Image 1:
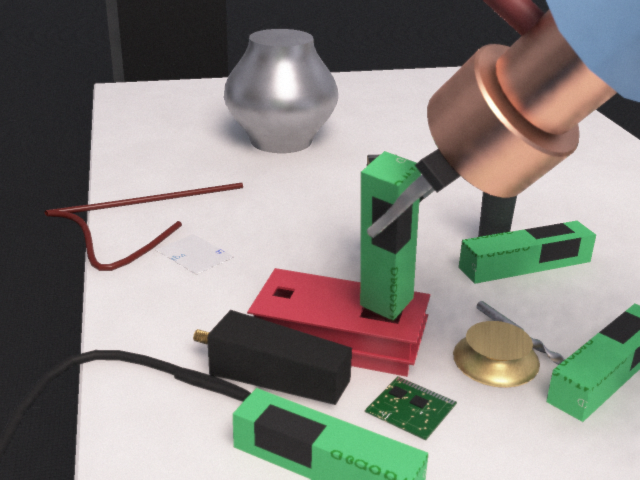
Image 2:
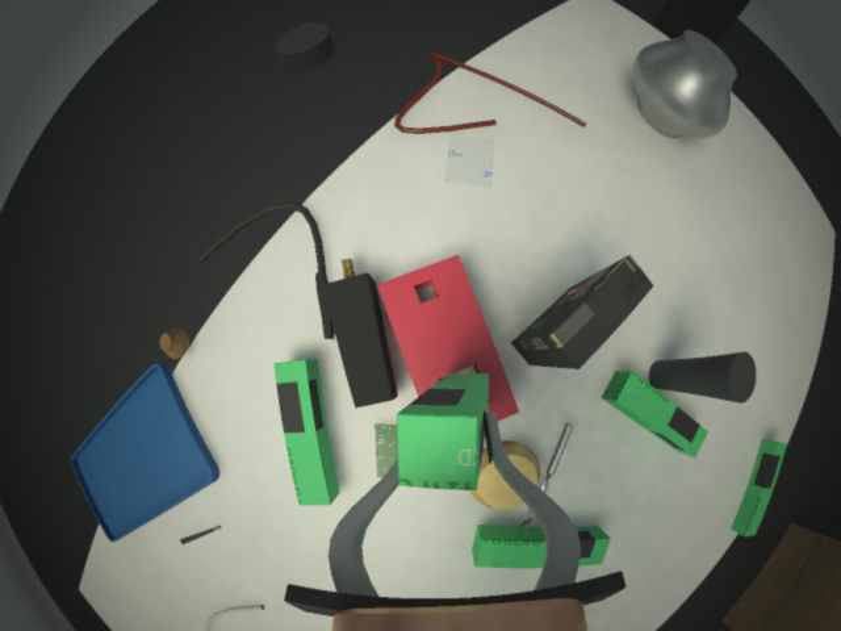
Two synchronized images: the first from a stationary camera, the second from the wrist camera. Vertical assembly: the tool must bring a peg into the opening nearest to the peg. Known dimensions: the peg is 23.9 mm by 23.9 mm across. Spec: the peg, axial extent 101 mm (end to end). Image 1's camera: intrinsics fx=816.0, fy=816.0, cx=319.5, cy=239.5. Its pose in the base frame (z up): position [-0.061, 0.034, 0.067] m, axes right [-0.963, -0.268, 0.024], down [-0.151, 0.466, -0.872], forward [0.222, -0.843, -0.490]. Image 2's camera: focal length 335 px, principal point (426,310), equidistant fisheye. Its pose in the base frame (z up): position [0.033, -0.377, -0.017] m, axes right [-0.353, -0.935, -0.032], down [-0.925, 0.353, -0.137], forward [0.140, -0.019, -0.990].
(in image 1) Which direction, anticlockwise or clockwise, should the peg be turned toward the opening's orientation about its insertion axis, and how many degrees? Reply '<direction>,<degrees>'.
anticlockwise,20

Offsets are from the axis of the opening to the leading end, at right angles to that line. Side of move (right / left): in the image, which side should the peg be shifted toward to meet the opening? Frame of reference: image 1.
Left

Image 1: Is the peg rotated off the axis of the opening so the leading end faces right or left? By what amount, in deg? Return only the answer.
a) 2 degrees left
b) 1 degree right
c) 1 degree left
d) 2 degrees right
d

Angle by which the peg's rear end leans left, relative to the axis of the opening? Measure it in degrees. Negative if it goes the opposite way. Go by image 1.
2

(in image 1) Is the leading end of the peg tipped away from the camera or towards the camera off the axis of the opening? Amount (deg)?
away, 11 degrees
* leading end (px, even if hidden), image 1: (386,302)
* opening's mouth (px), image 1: (382,309)
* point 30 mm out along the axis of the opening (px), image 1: (385,268)
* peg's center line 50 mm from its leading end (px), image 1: (388,240)
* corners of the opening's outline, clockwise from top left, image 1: (367,296), (405,302), (398,323), (359,316)
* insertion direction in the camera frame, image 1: [-0.02, 0.87, 0.49]
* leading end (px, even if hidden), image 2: (467,394)
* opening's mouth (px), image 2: (464,390)
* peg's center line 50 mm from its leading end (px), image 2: (457,414)
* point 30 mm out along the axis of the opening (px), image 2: (468,396)
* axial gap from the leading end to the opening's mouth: 5.3 mm
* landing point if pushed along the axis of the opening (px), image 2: (466,393)
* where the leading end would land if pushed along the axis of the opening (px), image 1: (386,309)
